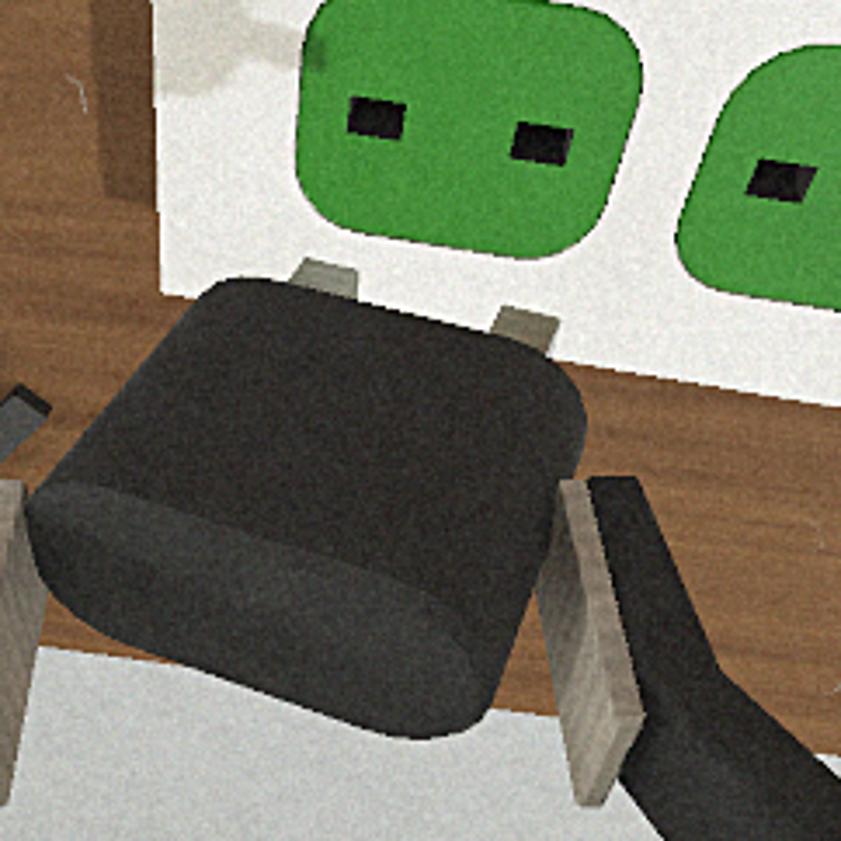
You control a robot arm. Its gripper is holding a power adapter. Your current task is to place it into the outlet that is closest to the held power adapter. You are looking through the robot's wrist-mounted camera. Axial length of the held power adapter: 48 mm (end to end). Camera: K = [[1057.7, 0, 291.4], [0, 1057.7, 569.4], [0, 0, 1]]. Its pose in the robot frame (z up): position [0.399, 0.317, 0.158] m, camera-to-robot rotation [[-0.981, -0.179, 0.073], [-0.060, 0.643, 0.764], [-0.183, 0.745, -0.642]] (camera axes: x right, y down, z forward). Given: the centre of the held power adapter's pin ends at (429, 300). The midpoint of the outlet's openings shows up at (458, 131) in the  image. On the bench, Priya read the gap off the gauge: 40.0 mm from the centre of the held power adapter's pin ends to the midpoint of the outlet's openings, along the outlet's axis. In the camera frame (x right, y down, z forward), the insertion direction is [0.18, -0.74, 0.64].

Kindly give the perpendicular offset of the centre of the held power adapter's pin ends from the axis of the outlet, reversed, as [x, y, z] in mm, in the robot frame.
[0.0, 1.1, 0.0]

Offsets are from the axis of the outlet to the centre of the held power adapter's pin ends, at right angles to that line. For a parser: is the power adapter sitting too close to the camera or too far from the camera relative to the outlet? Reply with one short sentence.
It is too close to the camera.

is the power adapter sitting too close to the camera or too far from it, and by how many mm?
too close to the camera, 1.1 mm

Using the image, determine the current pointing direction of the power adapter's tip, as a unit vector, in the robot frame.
[-0.22, 0.00, -0.98]

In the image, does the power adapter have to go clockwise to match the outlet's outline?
Yes.

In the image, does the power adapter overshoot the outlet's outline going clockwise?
No.

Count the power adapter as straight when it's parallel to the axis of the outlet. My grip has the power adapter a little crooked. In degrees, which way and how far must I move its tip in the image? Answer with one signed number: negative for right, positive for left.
12°

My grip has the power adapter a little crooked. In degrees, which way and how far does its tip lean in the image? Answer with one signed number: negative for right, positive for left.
-12°

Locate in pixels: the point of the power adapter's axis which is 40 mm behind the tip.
(280, 553)

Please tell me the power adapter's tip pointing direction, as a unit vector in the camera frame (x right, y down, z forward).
[0.39, -0.69, 0.61]

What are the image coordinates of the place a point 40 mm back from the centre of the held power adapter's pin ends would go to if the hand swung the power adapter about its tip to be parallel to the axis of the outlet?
(380, 581)

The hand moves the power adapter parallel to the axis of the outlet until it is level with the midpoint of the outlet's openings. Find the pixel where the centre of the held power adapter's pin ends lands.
(459, 123)
